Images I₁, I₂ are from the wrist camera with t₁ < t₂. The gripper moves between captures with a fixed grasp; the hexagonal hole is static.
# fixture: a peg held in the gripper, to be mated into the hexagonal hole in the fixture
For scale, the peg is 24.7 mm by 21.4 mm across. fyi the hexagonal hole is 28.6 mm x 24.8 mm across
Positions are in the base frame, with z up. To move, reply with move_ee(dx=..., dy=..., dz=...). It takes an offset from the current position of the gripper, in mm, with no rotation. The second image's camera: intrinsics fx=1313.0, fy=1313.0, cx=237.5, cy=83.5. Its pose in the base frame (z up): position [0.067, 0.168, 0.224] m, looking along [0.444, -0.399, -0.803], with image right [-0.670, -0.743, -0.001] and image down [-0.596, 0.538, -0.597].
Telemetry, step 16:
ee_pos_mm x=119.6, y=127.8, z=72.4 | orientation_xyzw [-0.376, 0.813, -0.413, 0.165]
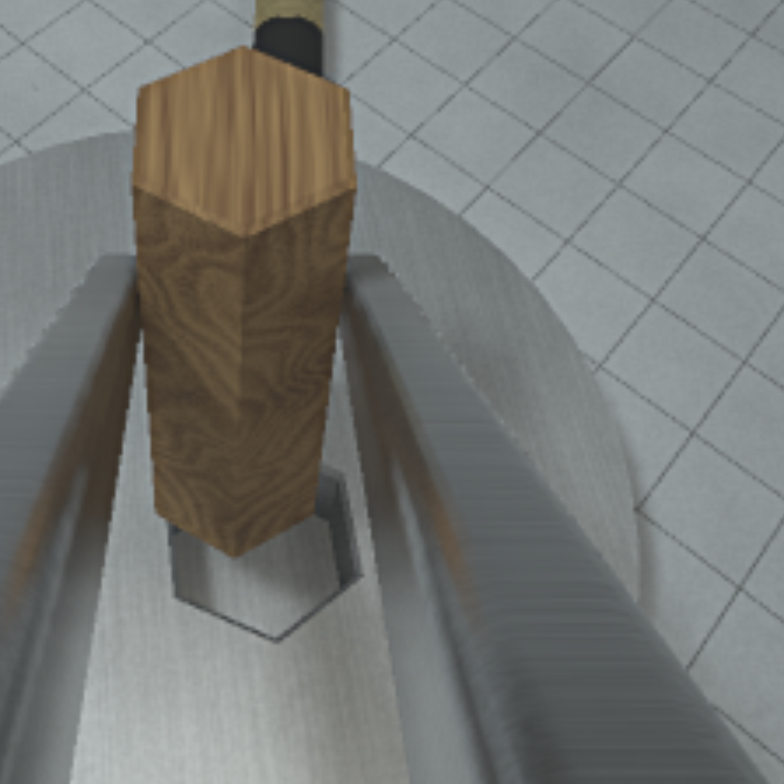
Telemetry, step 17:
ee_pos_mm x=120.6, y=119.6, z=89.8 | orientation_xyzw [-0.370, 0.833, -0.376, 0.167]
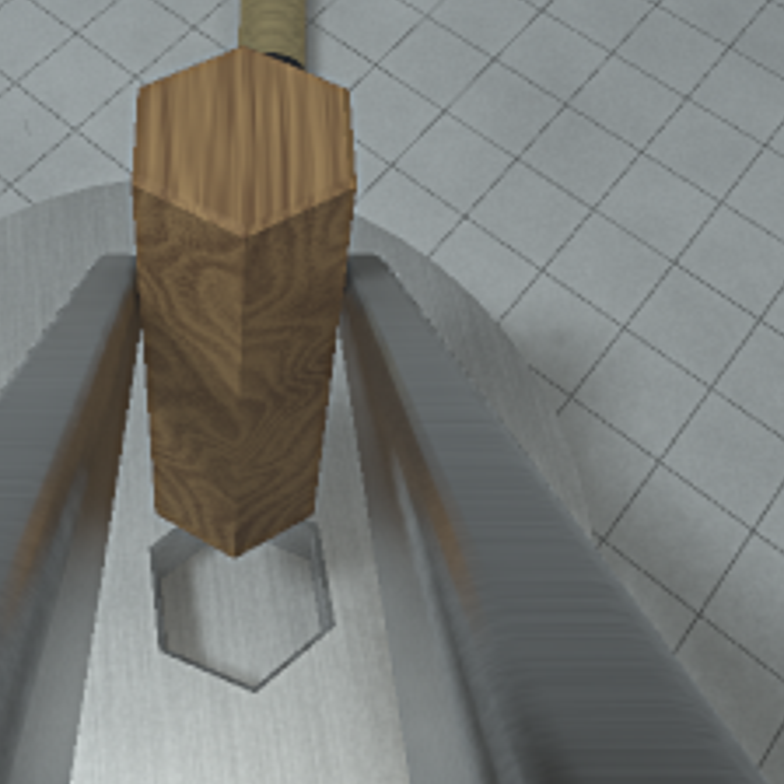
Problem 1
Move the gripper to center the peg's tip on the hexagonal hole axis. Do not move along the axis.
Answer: move_ee(dx=-5.8, dy=4.0, dz=0.0)

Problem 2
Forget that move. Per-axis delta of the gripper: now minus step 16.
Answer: x=1.0, y=-8.2, z=17.4

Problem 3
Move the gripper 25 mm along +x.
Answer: move_ee(dx=25.0, dy=0.0, dz=0.0)
